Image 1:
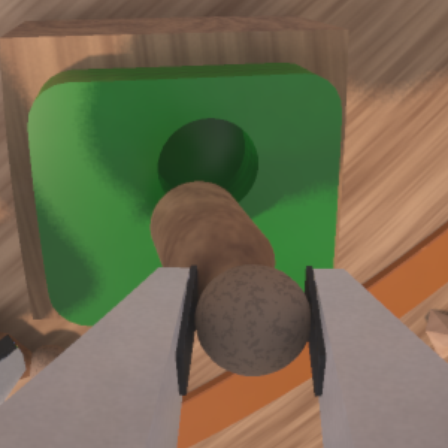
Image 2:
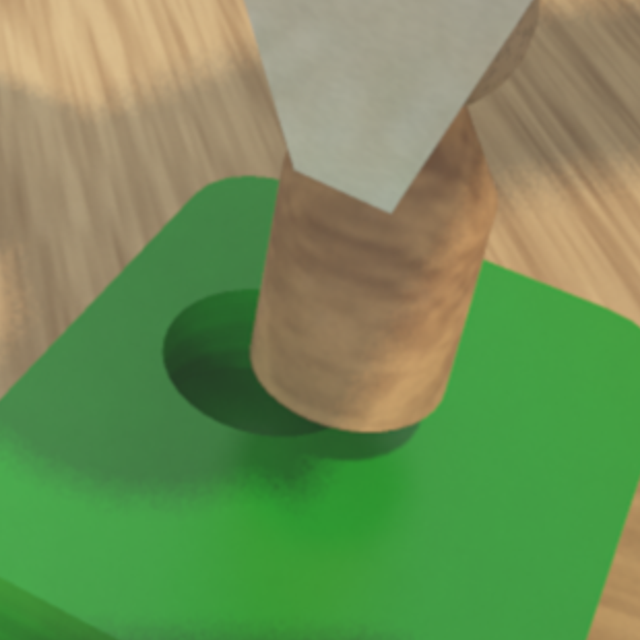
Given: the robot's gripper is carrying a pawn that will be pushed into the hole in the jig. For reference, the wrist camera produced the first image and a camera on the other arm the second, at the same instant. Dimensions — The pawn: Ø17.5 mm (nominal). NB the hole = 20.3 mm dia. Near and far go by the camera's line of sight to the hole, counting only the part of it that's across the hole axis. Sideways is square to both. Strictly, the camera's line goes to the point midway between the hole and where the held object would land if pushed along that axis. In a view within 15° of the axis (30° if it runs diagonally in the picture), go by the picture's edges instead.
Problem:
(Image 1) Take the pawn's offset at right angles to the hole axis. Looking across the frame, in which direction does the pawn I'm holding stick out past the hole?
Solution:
To the left.
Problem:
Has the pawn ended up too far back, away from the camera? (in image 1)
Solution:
Yes
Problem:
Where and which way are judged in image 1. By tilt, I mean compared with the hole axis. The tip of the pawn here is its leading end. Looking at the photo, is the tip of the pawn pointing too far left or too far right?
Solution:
It's pointing too far left.
